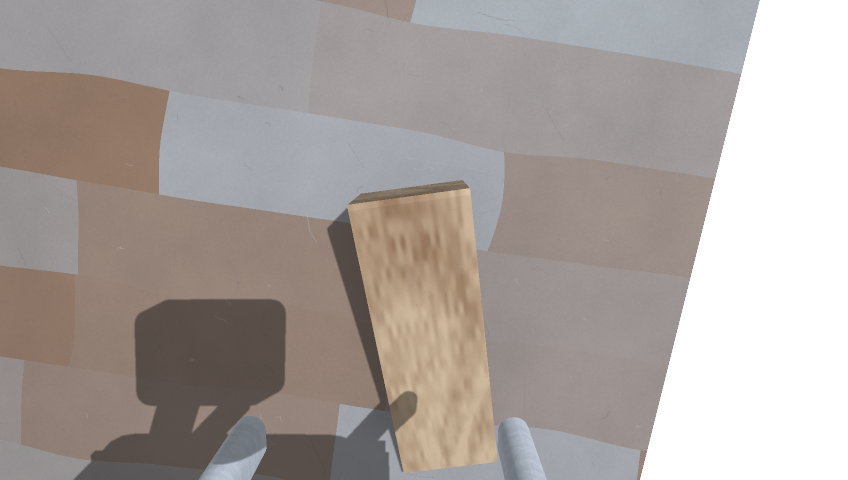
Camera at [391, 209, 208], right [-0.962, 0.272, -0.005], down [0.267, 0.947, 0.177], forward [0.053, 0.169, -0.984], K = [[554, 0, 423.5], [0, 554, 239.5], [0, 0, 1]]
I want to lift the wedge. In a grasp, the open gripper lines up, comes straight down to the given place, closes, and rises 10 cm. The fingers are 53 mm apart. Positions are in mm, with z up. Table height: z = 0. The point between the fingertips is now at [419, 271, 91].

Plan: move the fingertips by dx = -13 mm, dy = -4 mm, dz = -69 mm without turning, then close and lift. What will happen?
It's held firmly, and lifts cleanly.

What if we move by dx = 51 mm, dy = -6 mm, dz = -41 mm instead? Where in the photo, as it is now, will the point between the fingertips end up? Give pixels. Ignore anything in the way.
[226, 389]

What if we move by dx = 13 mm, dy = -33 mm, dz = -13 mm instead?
[295, 302]

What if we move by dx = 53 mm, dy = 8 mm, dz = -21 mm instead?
[213, 471]

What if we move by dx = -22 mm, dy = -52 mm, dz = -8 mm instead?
[413, 190]
